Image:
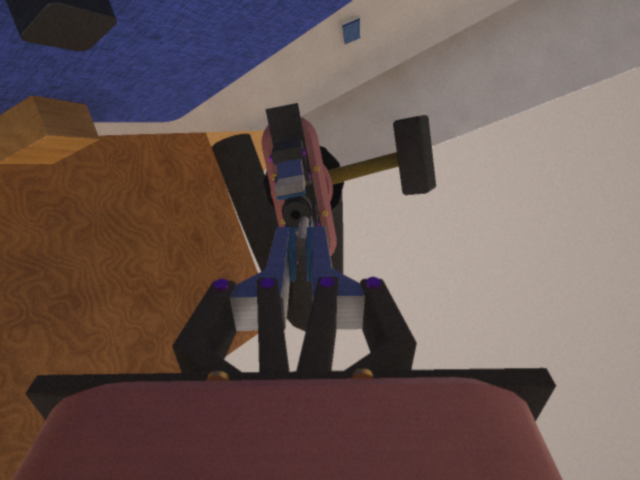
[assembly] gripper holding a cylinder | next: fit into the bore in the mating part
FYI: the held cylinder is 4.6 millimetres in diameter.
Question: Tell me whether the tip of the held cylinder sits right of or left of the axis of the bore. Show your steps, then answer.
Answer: Leading end at (304, 221), bore at (295, 214)
Gap along the axis ≈ 16.8 mm
Pushed straight in, it lands at (305, 214)
Its miss has a component of 9.8 px right
Scale that way ≈ 1.83 px/mm
Offset = 9.8 / 1.83 = 5.4 mm
So: Right
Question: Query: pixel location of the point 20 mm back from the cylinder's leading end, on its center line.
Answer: (303, 229)
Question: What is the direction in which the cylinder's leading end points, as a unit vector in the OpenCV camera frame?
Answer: [-0.01, -0.24, 0.97]
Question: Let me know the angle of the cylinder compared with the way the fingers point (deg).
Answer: 22
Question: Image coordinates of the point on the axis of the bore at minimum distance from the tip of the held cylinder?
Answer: (293, 221)
